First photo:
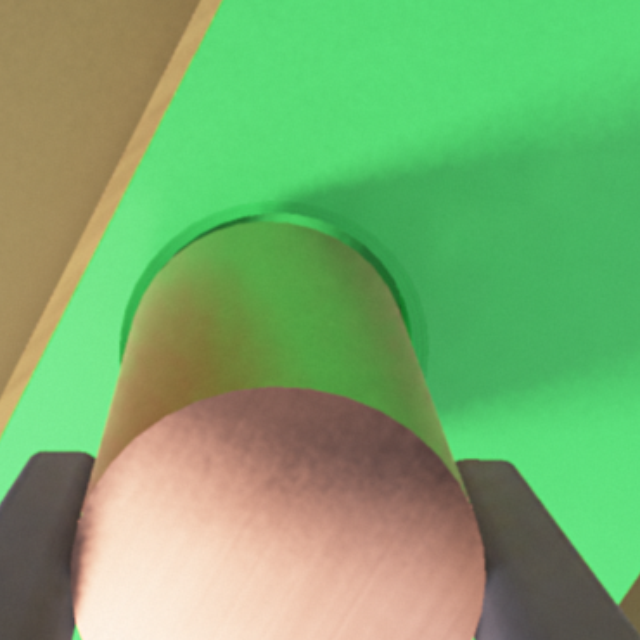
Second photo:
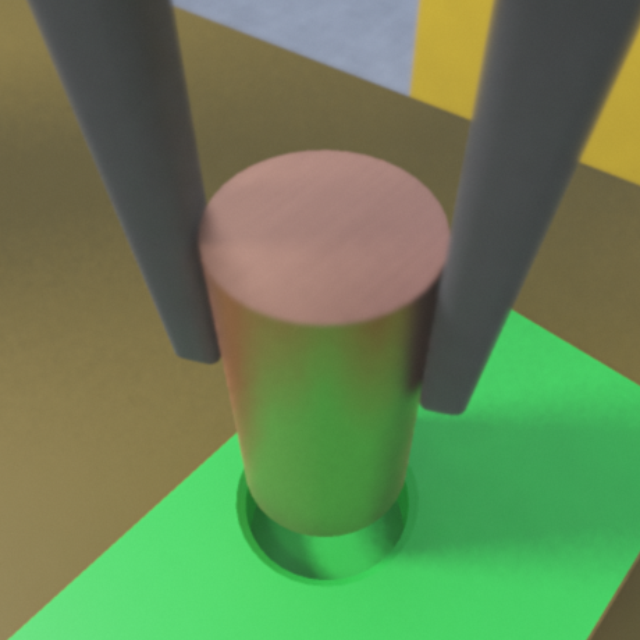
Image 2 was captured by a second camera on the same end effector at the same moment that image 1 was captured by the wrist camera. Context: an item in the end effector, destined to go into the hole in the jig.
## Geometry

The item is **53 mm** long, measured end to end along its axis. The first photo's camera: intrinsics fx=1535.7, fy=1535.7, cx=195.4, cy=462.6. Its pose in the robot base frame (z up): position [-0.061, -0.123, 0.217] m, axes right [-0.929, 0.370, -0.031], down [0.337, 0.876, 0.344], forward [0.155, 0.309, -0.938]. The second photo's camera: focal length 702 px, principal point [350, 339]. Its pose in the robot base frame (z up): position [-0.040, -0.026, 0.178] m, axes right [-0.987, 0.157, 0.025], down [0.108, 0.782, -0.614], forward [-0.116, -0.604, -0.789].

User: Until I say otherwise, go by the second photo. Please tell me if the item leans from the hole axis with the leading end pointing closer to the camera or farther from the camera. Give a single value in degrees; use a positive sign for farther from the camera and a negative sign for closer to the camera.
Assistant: 0.0
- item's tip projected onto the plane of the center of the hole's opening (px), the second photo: [326, 483]
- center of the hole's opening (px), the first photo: [273, 355]
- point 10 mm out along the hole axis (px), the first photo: [275, 383]
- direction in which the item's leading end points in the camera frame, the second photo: [-0.03, 0.61, 0.79]
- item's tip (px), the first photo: [267, 359]
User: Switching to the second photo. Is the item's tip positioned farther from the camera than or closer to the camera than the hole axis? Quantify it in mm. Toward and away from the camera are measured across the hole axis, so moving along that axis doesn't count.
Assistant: 2 mm farther
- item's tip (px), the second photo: [326, 459]
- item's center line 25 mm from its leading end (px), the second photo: [325, 375]
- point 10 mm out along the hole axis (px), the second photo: [327, 468]
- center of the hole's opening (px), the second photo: [327, 495]
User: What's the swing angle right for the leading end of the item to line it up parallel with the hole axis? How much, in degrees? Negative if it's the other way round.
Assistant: 0.0
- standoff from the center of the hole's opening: 9 mm
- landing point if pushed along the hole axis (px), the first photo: [266, 335]
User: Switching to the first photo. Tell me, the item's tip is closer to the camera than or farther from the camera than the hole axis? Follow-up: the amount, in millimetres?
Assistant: 2 mm closer
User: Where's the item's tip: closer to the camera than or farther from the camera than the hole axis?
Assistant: closer
